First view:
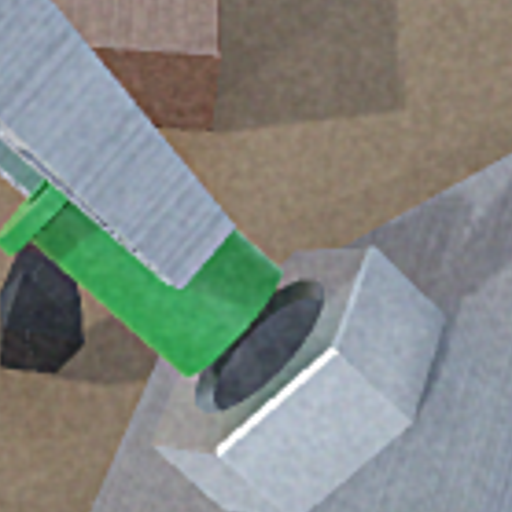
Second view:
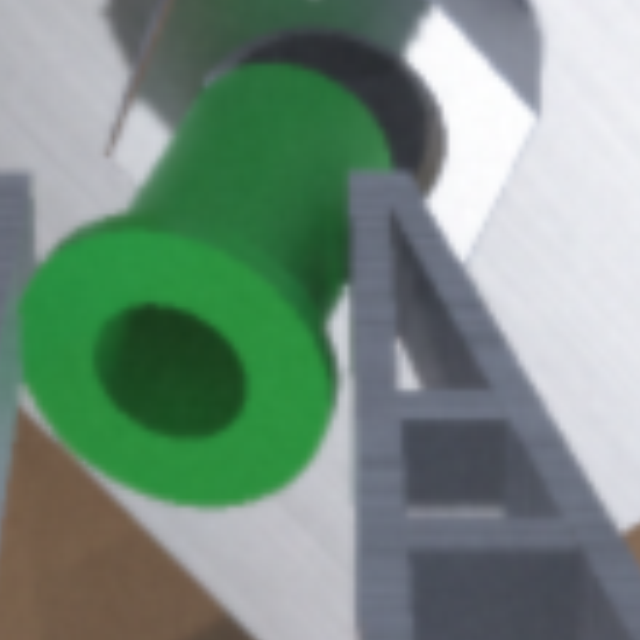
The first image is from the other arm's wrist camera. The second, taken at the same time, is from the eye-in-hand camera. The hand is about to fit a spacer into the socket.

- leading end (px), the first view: (233,323)
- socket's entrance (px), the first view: (258,345)
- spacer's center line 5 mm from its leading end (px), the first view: (196,290)
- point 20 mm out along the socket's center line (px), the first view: (116,213)
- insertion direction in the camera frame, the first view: [0.71, 0.65, 0.25]
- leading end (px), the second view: (287,157)
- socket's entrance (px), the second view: (319,137)
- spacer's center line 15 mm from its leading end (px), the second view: (214,290)
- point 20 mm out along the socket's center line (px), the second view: (288,322)
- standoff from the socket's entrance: 0.3 cm
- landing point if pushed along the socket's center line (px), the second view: (291,134)
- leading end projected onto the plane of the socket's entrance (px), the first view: (252,341)
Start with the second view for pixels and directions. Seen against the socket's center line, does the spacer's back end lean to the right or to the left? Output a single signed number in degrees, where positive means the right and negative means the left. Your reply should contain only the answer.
-11
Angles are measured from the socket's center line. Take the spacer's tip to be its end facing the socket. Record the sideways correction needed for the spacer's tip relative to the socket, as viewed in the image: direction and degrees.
Left, 11°
